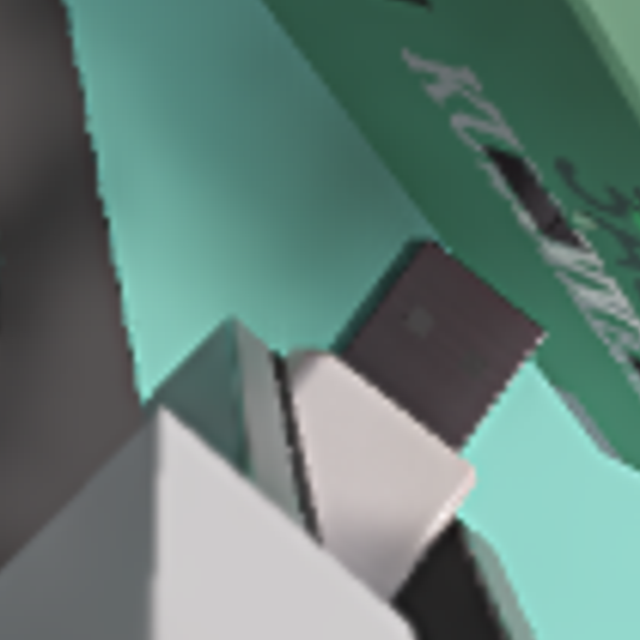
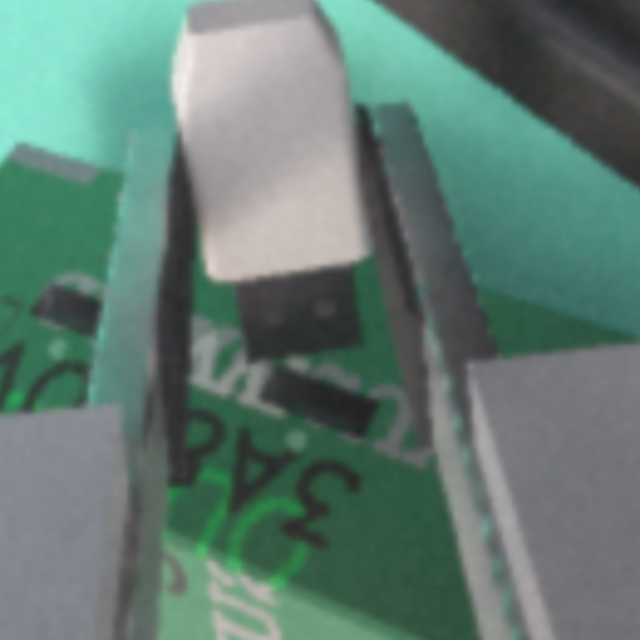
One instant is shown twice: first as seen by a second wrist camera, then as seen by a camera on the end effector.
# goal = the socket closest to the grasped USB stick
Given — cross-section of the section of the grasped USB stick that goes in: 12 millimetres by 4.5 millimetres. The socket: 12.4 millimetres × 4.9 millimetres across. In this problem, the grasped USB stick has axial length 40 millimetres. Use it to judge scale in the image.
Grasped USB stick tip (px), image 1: (478, 283)
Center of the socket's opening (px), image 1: (534, 198)
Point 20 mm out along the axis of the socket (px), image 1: (377, 396)
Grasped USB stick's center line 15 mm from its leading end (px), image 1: (364, 439)
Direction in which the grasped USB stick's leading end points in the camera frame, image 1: [0.61, -0.78, 0.14]
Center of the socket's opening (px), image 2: (318, 400)
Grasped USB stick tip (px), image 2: (304, 339)
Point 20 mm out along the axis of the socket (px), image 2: (303, 251)
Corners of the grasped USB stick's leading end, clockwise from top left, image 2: (245, 331), (359, 313), (364, 347), (247, 366)
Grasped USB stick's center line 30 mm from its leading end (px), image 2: (264, 97)
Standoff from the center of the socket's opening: 8.0 mm
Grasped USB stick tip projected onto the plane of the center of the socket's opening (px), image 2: (310, 397)
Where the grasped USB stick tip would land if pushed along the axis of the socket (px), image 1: (540, 206)
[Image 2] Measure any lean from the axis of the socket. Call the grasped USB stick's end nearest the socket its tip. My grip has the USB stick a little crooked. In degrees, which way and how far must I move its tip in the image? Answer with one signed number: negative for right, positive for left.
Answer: 2.8°
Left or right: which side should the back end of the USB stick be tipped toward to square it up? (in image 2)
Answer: Right
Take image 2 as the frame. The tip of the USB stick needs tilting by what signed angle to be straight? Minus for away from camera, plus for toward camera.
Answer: -1.9°
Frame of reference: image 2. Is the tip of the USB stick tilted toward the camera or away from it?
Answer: toward
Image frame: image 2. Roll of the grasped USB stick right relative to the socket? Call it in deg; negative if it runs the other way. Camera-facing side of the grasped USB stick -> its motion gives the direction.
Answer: 30.6
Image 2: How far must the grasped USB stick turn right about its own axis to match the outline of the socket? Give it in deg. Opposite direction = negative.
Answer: -30.6
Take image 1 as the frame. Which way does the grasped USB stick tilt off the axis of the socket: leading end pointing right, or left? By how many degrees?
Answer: Left, 2.2 degrees
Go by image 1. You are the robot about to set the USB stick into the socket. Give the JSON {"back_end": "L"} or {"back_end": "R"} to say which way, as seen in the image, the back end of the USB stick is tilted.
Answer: {"back_end": "R"}
